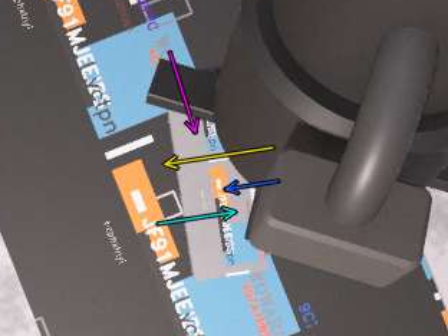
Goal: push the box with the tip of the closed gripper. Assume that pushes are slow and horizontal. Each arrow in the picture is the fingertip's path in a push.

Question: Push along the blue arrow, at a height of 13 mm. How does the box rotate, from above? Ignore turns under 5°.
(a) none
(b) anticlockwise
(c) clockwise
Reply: a
